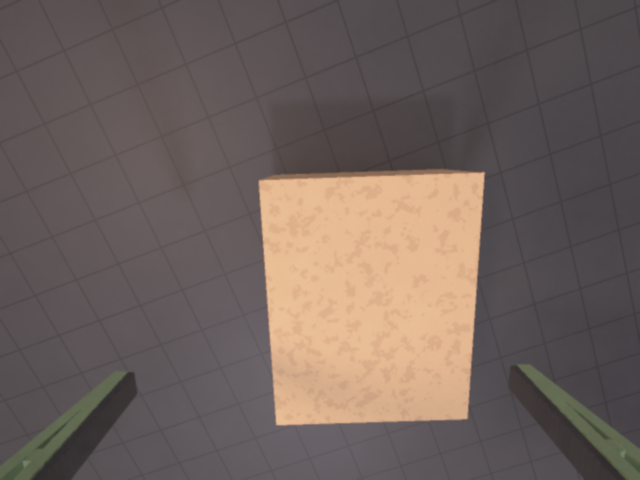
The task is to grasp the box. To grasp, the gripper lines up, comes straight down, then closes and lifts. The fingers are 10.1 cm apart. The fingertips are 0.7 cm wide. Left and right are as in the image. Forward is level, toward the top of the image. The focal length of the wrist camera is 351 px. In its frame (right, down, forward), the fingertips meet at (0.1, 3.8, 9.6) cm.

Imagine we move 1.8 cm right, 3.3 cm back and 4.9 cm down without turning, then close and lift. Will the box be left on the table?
No
